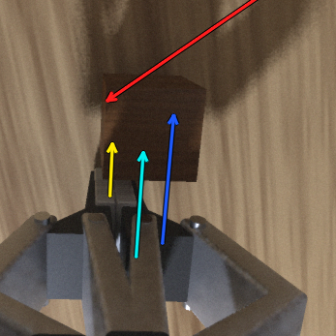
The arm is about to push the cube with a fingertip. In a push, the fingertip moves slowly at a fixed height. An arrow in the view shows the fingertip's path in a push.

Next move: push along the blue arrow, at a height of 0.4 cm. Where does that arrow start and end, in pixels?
From [162, 243] to [173, 115]

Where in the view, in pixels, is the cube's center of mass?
[145, 122]

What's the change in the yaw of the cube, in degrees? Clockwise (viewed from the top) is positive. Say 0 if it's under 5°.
-44
